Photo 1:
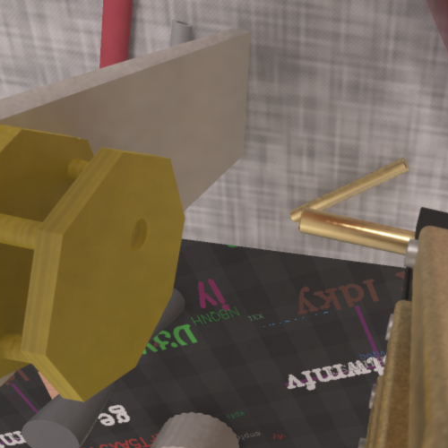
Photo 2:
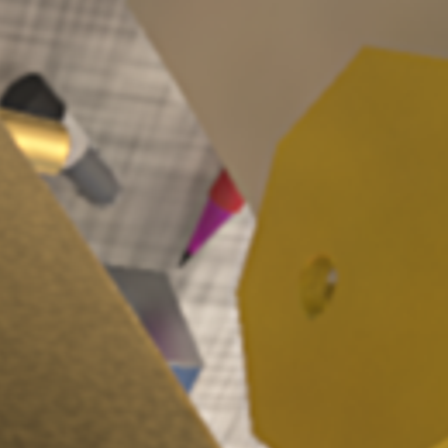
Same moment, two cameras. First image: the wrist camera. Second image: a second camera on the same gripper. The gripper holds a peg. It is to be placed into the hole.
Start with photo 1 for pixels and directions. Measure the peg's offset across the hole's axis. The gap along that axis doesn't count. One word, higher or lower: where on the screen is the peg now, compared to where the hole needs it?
higher
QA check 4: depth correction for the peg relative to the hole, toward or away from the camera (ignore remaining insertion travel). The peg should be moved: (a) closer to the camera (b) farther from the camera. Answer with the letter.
a
